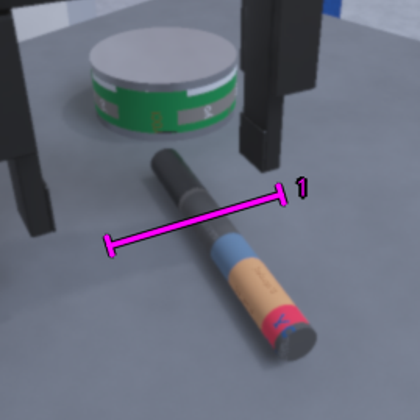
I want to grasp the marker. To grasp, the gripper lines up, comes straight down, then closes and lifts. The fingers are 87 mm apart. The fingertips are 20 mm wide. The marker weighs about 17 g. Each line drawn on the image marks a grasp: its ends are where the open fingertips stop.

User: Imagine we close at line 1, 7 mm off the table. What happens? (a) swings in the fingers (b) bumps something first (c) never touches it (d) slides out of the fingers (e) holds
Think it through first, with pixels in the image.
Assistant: Open fingertips: (109, 245) and (281, 194)
Way in: clear.
The fingers overlap it by 9 mm from their tips.
Width at the pads: 15 mm
Once gripped, the pads press on it head-on.
Weight: about 17 g
Center of mass: (220, 237), 18 mm horizontally from the middle of where it's gripped
The pads can hold that.
Answer: e
